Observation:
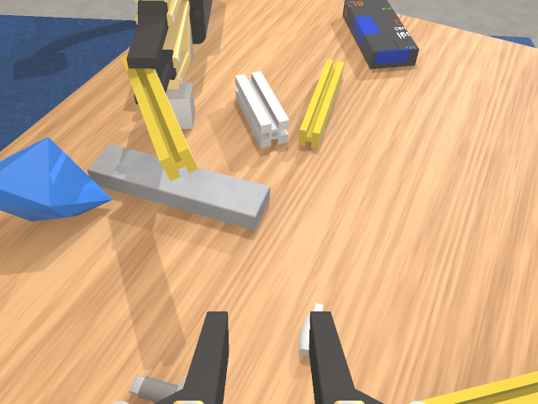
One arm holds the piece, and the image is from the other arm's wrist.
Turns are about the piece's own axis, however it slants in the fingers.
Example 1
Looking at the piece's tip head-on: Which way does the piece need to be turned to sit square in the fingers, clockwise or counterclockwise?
clockwise

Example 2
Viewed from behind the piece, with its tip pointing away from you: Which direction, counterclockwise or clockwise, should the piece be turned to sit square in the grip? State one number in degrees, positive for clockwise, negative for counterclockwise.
-14
